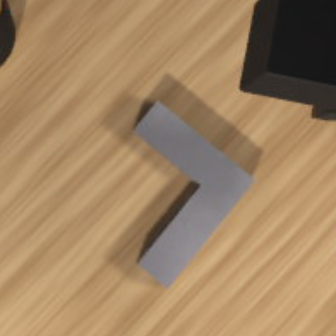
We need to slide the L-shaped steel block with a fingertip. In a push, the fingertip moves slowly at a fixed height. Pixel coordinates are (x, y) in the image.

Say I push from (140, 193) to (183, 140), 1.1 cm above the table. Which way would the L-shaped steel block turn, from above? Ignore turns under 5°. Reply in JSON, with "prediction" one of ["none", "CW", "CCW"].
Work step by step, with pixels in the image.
In the image, it goes mostly up.
The center of mass is at (188, 191).
The push's line passes left of the center of mass.
Pushing up, left of the center of mass, turns it clockwise.
Answer: {"prediction": "CW"}
